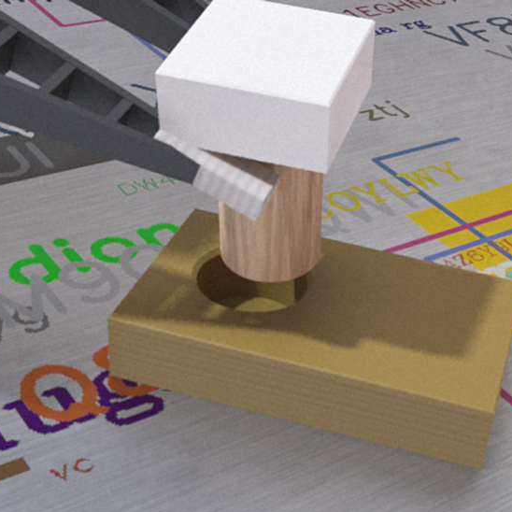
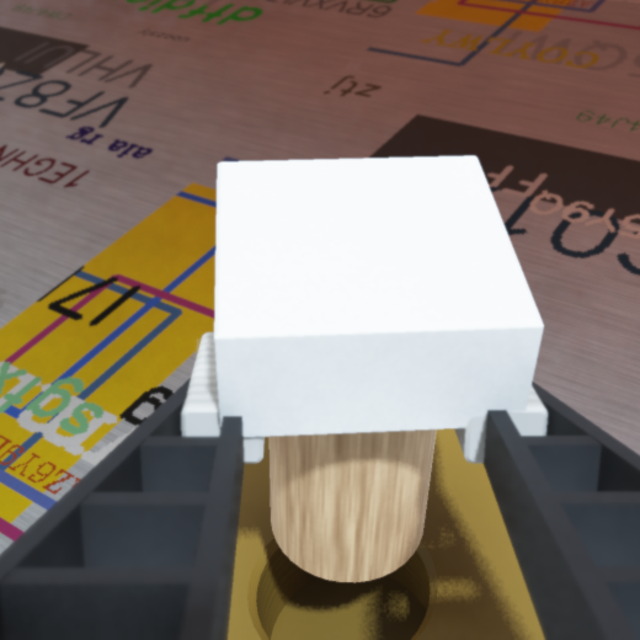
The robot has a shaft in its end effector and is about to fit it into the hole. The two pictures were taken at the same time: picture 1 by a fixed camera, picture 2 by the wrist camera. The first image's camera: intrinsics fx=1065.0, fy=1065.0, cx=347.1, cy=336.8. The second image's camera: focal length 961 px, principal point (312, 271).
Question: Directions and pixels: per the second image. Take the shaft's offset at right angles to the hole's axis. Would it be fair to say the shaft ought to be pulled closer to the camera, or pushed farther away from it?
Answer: pulled

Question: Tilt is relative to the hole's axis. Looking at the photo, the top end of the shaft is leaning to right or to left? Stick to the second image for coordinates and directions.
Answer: right

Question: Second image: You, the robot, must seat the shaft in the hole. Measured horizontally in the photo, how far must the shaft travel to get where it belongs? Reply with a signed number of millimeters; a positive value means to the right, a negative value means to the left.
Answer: -2.7 mm

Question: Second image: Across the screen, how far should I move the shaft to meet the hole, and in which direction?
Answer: 2.7 mm to the left
